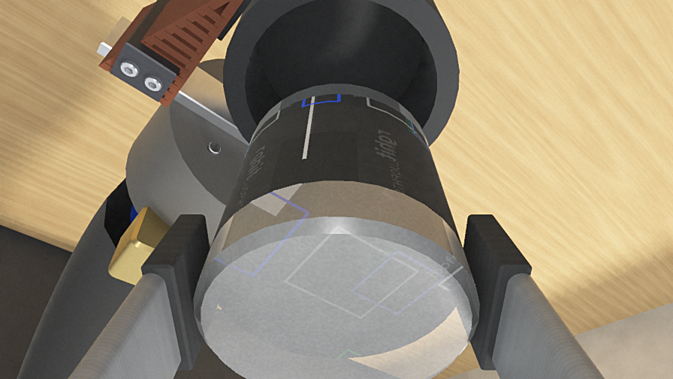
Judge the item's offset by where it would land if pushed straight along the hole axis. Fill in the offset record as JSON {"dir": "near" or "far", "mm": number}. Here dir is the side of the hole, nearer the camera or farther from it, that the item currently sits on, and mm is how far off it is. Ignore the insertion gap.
{"dir": "far", "mm": 20}

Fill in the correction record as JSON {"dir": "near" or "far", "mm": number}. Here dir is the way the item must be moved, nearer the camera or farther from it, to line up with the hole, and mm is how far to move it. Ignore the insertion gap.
{"dir": "near", "mm": 20}

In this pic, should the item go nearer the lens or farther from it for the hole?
Nearer

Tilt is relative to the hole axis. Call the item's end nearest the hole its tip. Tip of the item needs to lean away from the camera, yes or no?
No

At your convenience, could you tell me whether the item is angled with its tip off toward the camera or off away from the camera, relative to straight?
Away

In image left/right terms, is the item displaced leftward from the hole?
Yes

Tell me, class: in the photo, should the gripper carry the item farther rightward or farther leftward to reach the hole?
It should carry it farther rightward.
